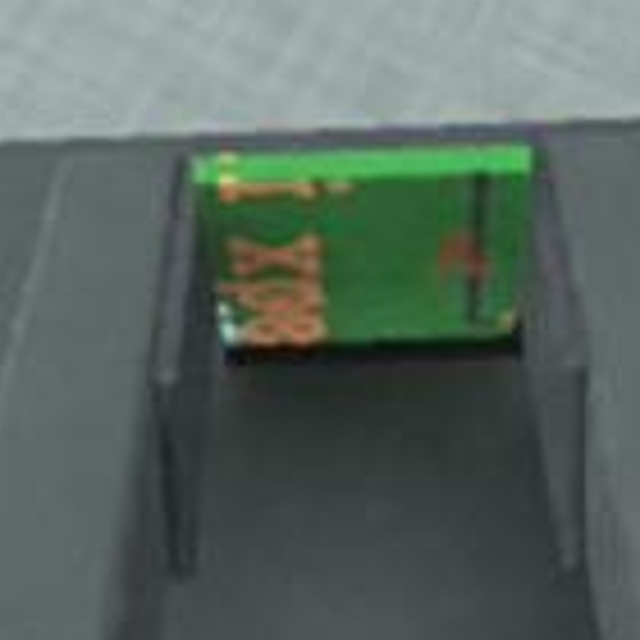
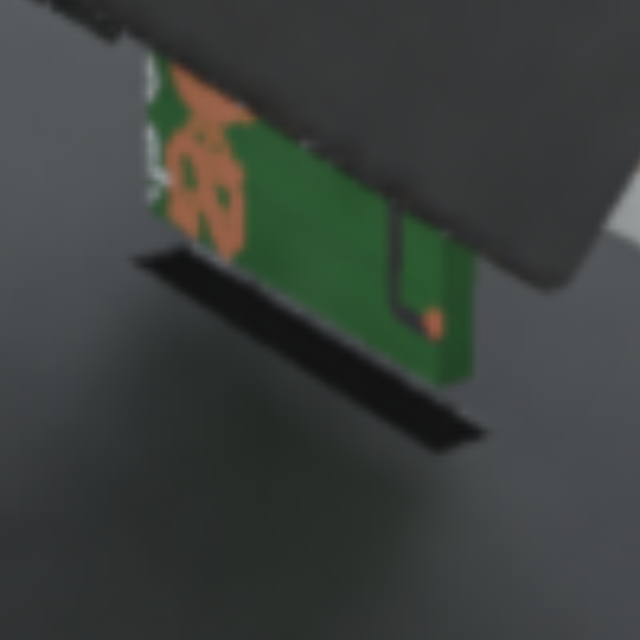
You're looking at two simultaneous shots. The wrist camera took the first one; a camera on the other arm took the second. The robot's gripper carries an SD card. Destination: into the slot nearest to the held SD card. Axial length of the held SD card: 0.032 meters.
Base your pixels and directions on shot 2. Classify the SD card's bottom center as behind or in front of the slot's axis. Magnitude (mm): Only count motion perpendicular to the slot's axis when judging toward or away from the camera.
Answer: Behind, 1 mm
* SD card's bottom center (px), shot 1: (368, 328)
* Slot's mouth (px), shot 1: (375, 342)
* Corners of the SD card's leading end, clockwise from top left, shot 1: (226, 322), (510, 311), (512, 335), (226, 345)
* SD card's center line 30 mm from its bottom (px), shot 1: (363, 175)
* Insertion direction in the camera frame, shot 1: [0.01, 0.43, 0.90]
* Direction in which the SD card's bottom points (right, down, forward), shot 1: [0.01, 0.43, 0.90]
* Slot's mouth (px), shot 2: (307, 342)
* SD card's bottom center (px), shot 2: (305, 293)
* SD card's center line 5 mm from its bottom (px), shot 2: (305, 203)
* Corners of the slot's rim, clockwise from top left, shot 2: (133, 260), (188, 242), (494, 431), (437, 452)
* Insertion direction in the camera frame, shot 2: [-0.04, 0.92, 0.39]
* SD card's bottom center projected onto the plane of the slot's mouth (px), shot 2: (305, 337)
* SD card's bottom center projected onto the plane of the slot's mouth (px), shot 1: (369, 339)
